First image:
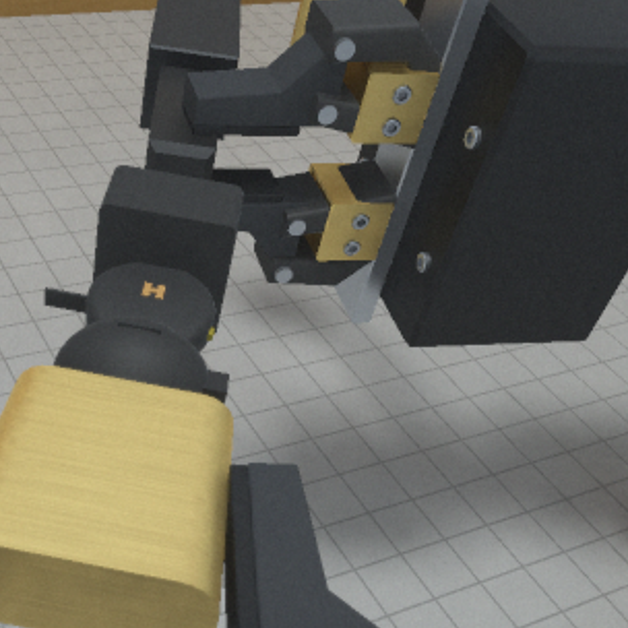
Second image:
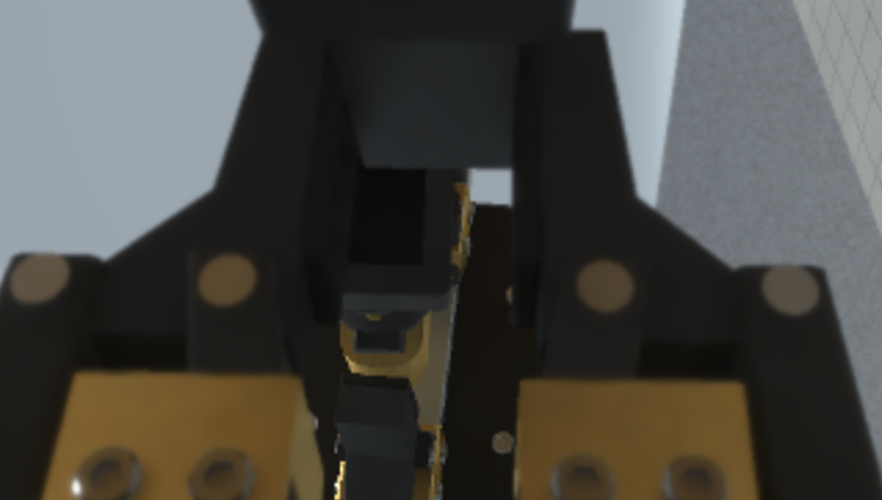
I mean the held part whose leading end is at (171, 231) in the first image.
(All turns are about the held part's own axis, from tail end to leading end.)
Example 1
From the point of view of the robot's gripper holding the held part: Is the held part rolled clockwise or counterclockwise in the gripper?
Clockwise
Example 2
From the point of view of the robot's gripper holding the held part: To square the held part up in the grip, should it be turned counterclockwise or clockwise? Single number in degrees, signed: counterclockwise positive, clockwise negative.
5
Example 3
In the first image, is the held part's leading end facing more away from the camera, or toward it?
Away
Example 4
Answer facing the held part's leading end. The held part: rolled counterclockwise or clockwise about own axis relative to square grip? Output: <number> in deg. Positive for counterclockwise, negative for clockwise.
5
